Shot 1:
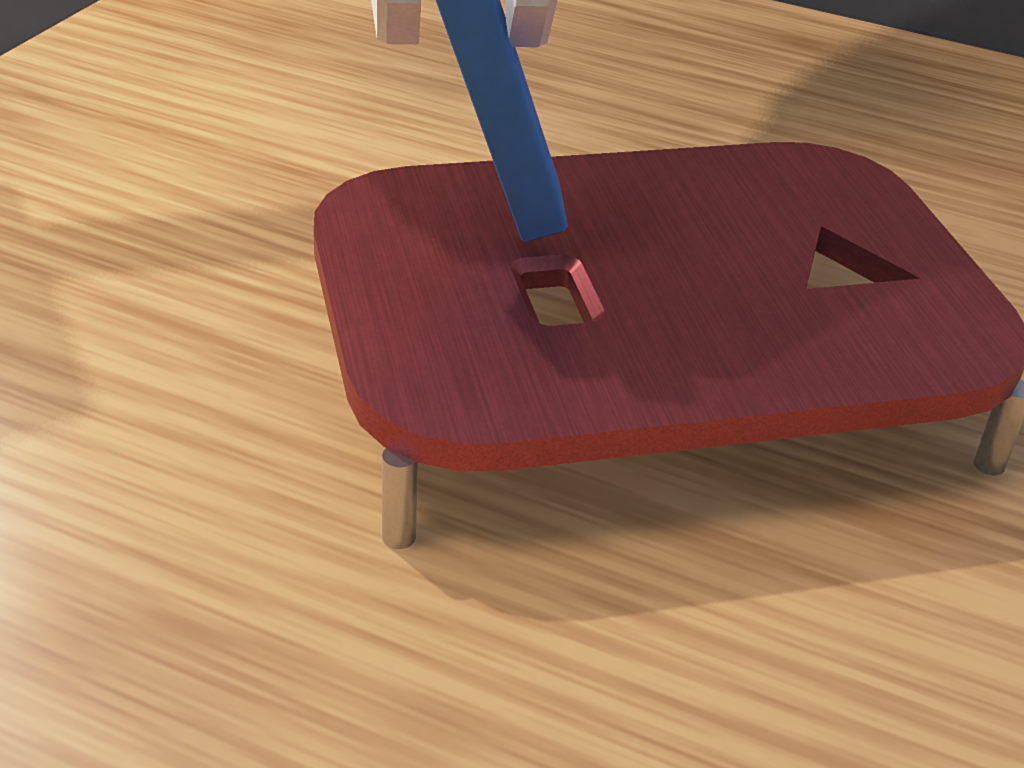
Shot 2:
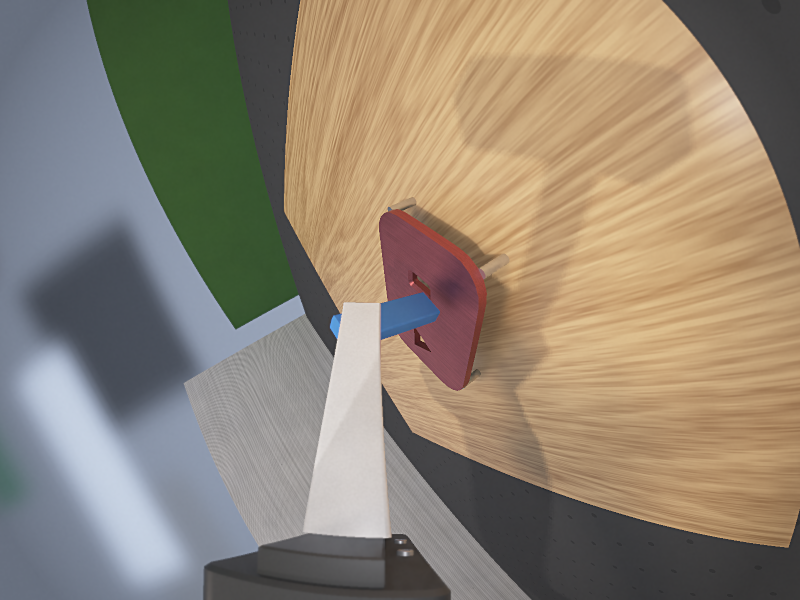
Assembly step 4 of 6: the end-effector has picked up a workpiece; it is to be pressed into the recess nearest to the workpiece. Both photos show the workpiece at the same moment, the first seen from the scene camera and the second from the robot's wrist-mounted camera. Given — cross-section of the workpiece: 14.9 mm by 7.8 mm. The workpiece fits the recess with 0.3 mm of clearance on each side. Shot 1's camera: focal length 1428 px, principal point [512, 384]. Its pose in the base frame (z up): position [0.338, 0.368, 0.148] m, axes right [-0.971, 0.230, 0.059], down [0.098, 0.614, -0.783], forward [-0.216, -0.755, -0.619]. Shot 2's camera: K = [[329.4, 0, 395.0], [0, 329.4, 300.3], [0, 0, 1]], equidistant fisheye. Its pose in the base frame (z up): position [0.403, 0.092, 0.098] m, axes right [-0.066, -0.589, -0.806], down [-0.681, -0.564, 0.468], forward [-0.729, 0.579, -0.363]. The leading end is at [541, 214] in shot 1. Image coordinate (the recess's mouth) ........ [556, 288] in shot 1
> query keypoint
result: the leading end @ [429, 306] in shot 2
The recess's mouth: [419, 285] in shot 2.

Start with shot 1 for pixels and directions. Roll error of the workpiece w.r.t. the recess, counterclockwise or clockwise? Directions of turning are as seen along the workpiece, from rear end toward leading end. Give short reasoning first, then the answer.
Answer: Across its leading end, its midline runs from [524, 218] to [558, 209]
Matched to the recess, that would run from [525, 220] to [558, 207]
So it's rolled about 9° clockwise
So: Clockwise
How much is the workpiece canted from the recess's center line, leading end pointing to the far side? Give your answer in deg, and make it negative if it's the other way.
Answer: 6
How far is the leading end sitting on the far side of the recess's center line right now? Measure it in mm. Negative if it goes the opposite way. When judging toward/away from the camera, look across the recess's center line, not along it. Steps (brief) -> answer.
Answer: Shot 1: leading end at [541, 214], recess at [556, 288]
Shot 2: leading end at [429, 306], recess at [419, 285]
Let g be the gap along the axis, d the offset away from shot 1's camera, and s the offset to the right in shot 1
s ≈ -3.4 mm
In shot 1 it looks 11.9 mm out along the axis: 0.83 g + 0.56 d + 0.01 s = 11.9
In shot 2 it looks 11.9 mm across the axis (down is positive): 0.93 d + 0.37 s = 11.9
Solving: g = 4.8 mm, d = 14.1 mm
So: 14.1
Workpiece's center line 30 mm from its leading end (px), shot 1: [488, 57]
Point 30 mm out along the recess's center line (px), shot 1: [573, 117]
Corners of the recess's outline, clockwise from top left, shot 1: [519, 263], [569, 259], [595, 314], [543, 319]
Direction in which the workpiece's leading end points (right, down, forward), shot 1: [0.28, 0.70, 0.65]
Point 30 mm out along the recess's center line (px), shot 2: [371, 312]
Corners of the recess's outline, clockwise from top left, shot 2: [409, 271], [428, 287], [428, 298], [410, 283]
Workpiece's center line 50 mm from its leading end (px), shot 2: [343, 332]
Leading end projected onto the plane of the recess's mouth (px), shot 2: [437, 301]
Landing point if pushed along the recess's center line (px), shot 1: [539, 238]
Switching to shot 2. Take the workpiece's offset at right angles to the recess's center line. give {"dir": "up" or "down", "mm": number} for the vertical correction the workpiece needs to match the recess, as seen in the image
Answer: {"dir": "up", "mm": 12.2}
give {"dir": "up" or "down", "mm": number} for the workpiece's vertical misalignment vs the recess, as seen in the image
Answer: {"dir": "down", "mm": 12.2}
